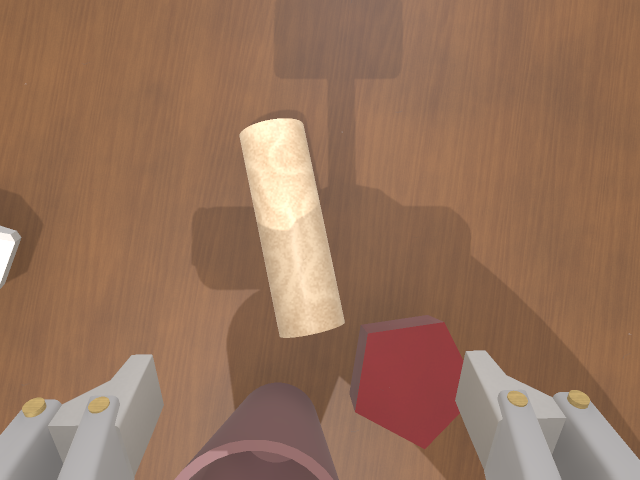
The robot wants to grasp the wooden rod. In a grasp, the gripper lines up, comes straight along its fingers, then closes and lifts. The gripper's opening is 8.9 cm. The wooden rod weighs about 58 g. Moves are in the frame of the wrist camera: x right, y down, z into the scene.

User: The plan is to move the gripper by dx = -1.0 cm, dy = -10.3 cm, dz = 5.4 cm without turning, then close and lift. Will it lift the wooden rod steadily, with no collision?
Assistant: No

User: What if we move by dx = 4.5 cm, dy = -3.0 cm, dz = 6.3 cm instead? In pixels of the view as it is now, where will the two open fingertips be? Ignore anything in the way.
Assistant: (313, 264) and (511, 263)

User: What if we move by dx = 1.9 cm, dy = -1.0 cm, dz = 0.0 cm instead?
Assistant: (223, 347) and (523, 344)

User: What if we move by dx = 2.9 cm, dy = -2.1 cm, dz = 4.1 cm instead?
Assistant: (272, 292) and (497, 290)

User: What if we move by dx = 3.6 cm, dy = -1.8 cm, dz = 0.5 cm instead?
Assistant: (284, 315) and (572, 312)
